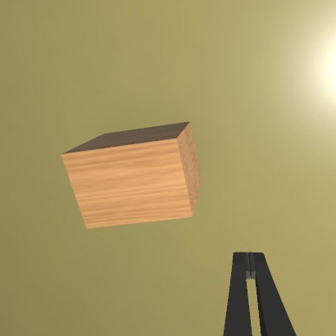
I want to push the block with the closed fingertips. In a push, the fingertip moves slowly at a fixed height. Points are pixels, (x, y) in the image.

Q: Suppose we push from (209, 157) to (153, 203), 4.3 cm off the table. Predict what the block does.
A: It slides, and turns clockwise by about 35° (seen from above).

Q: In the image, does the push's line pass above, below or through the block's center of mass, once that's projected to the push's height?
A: Below it

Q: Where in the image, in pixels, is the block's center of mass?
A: (143, 170)
